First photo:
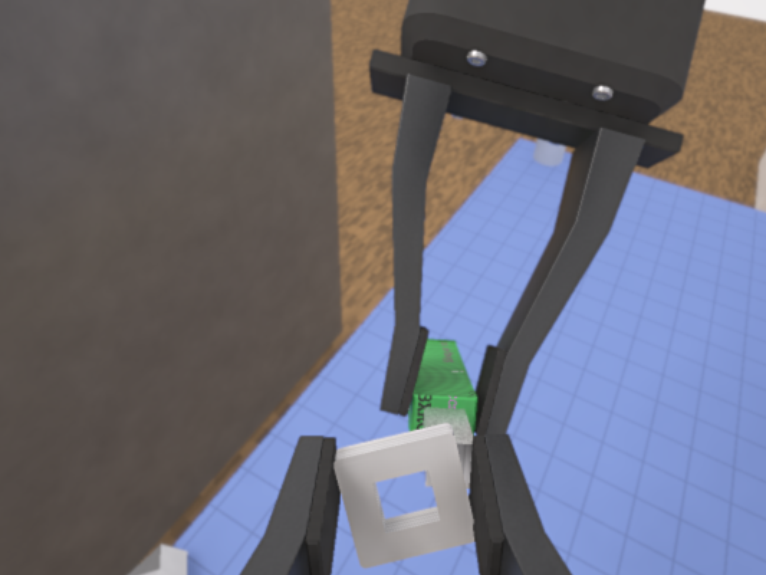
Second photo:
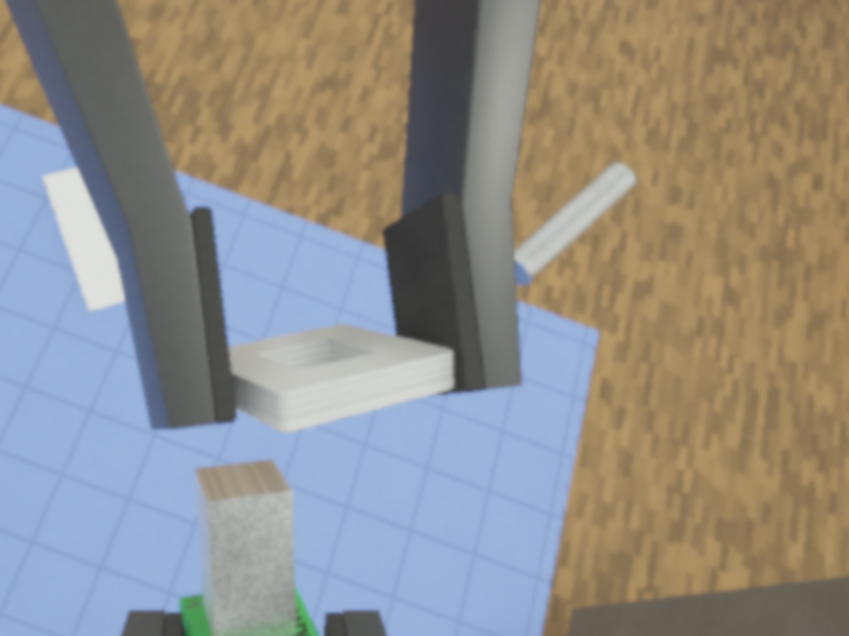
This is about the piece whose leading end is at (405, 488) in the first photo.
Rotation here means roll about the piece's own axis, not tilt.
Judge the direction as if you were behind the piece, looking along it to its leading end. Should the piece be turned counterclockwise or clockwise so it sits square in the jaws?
clockwise

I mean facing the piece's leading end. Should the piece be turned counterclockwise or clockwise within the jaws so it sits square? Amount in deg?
counterclockwise, 12.3°

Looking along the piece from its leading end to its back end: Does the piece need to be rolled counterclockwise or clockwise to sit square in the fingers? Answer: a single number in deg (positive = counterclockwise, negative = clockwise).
12.3
